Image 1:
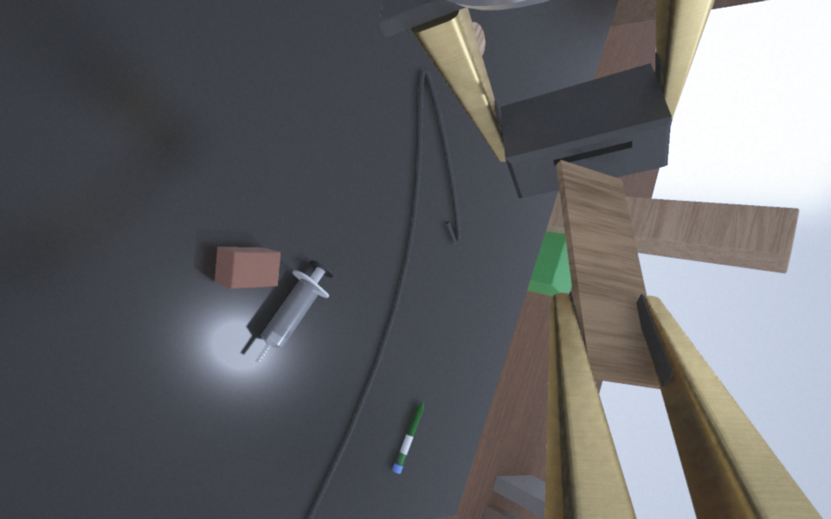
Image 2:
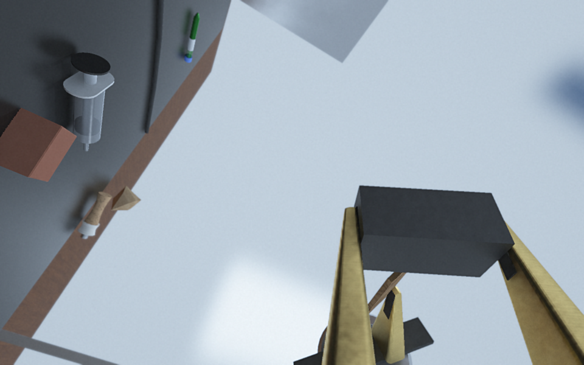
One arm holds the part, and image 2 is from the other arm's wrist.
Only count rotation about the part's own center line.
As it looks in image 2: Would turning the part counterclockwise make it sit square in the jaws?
no

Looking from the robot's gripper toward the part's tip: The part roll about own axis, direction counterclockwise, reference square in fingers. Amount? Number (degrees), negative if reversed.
-21.8

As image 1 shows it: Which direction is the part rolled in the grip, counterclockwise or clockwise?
clockwise

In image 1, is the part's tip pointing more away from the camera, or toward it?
away

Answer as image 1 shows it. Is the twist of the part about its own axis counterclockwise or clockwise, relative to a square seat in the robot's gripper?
clockwise
